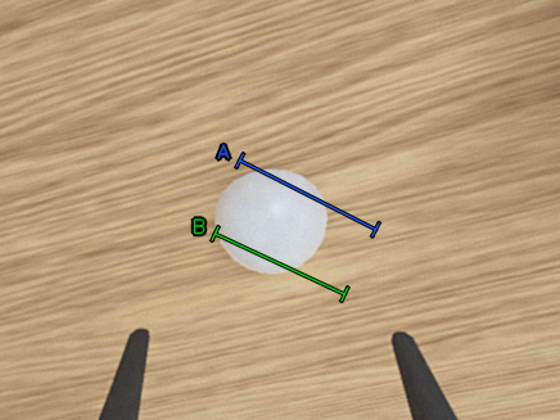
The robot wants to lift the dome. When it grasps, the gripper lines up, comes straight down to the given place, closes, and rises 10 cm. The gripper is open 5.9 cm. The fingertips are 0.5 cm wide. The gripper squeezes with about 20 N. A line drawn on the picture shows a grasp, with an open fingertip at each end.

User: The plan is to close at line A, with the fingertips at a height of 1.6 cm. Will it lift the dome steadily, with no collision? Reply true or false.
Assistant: false
